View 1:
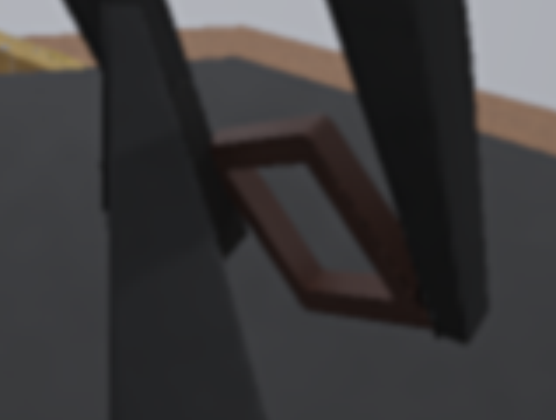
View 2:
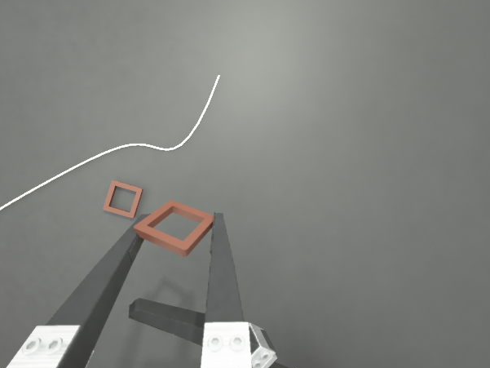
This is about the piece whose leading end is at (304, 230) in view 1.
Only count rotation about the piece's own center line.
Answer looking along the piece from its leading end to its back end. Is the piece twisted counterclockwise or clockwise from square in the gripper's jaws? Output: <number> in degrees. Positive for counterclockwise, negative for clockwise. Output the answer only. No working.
24.2
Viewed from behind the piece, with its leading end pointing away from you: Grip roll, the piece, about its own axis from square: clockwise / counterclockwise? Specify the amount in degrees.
Clockwise, 24.2°
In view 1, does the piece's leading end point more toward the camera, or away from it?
Toward
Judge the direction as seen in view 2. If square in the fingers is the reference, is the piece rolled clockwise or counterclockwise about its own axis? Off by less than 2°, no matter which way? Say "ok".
Clockwise
